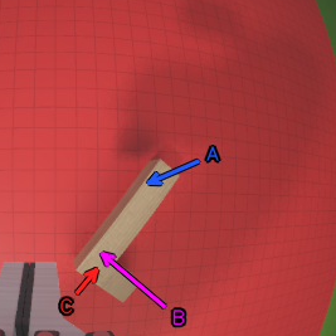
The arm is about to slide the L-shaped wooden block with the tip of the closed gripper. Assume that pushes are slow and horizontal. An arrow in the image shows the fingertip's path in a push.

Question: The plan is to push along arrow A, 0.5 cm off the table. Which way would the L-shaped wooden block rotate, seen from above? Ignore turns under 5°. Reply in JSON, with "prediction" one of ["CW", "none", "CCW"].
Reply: {"prediction": "CCW"}

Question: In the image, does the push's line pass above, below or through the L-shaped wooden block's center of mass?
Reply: Above it

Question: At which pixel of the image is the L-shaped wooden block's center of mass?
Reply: (123, 232)
